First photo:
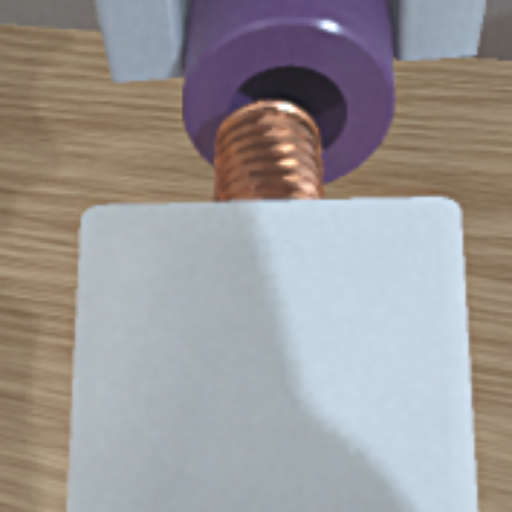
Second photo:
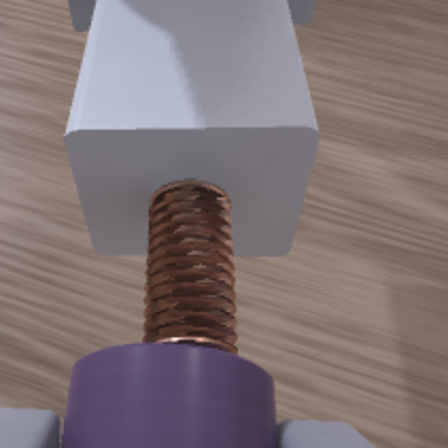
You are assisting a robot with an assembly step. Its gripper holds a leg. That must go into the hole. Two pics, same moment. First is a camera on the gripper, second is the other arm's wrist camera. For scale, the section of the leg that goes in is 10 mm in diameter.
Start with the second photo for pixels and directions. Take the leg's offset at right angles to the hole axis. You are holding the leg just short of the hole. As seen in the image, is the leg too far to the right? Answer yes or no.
Yes
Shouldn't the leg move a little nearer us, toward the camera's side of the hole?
Yes
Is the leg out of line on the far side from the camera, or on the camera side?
On the far side from the camera, 0.7 mm.
